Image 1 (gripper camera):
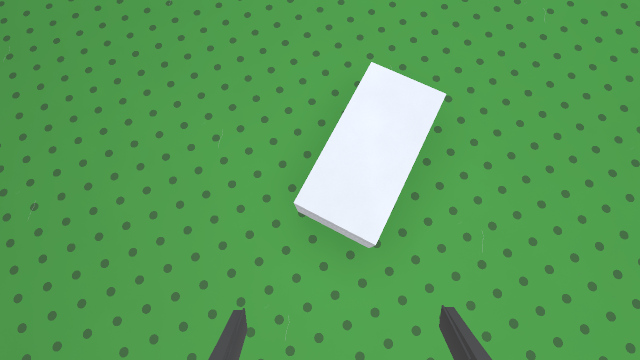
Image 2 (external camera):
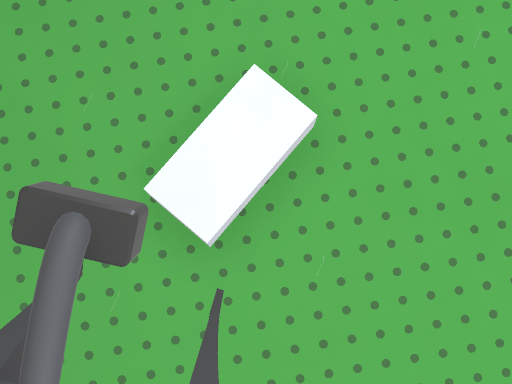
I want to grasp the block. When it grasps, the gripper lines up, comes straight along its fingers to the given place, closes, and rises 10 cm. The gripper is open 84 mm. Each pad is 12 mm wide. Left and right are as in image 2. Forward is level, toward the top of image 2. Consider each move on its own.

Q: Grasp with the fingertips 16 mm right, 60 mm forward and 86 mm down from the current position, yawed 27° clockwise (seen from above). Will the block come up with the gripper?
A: Yes

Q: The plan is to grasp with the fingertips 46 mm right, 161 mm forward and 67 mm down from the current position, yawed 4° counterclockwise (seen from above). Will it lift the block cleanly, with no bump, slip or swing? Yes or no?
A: No

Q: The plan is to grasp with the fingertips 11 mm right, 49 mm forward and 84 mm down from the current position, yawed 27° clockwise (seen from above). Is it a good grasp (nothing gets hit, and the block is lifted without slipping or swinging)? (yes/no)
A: yes

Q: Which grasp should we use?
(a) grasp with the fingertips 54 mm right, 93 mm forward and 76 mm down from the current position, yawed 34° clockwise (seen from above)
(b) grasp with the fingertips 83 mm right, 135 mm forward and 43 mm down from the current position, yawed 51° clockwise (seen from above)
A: (a)

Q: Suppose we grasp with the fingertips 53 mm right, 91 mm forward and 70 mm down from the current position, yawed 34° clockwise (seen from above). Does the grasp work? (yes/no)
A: yes

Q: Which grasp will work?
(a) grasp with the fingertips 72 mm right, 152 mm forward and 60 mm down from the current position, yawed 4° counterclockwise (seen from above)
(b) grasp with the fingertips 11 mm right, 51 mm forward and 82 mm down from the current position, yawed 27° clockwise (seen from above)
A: (b)

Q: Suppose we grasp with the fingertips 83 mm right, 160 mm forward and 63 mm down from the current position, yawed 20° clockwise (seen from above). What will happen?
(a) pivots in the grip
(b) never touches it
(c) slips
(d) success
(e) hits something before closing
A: c

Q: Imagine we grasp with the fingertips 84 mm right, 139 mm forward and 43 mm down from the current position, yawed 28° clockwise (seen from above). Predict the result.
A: The fingers miss it, and close on air.

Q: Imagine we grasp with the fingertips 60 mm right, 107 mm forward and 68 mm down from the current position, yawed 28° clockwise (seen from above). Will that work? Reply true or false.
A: true
